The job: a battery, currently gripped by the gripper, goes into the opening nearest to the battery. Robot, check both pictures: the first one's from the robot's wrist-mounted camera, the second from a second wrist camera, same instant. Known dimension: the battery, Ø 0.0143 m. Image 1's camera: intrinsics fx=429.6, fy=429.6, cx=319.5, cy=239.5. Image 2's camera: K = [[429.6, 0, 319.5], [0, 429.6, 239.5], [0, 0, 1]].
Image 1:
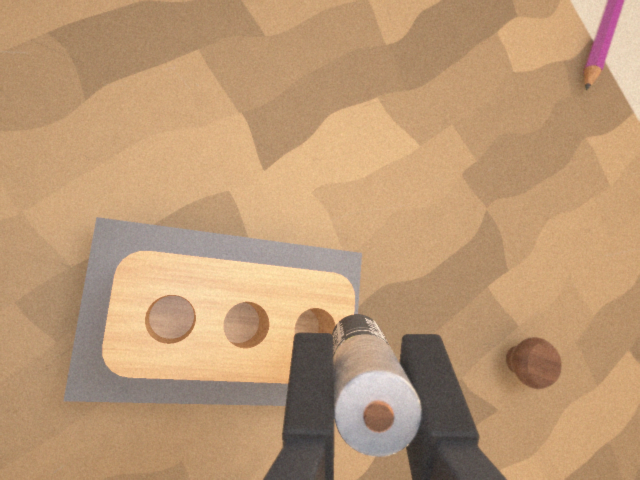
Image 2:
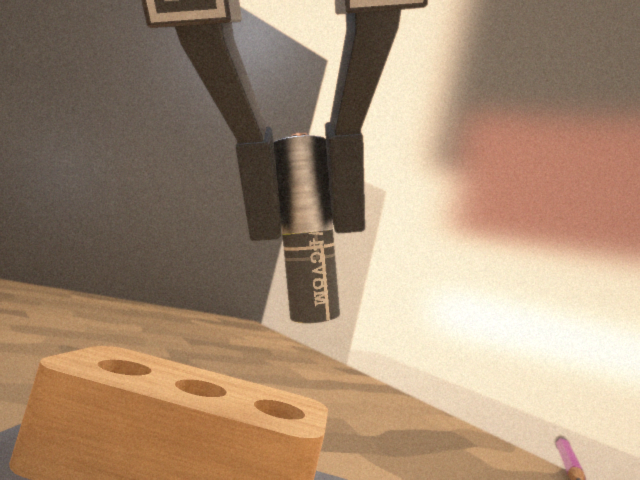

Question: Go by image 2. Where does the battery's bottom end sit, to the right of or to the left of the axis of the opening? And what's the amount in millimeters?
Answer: right, 4 mm
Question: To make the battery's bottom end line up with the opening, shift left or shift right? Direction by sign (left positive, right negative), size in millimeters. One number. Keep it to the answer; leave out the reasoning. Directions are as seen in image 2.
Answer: 4
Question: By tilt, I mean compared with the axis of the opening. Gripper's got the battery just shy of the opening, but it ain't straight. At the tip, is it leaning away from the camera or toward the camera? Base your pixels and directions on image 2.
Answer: Away
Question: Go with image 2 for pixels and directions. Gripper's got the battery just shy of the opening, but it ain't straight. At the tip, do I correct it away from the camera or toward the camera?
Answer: Toward
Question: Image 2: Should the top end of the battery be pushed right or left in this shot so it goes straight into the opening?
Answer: Right.
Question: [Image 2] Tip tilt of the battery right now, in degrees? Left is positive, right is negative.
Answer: -18.4°
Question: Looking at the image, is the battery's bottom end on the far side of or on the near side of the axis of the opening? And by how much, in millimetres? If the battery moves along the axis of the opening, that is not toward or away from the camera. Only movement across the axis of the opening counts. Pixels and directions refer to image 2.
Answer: near side, 1 mm
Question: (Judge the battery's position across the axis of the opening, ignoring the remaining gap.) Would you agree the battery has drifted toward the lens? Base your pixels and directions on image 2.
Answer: Yes
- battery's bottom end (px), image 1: (356, 339)
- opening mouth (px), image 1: (315, 330)
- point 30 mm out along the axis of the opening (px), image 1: (348, 336)
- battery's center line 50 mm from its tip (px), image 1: (378, 414)
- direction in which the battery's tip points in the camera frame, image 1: [0.02, -0.01, 1.00]
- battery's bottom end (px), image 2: (315, 317)
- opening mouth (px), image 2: (279, 409)
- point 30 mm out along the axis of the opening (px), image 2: (305, 304)
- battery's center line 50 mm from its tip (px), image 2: (299, 139)
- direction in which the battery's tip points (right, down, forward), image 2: [0.09, 0.99, 0.07]
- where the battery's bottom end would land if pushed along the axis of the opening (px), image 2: (292, 413)
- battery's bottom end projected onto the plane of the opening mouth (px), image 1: (325, 332)
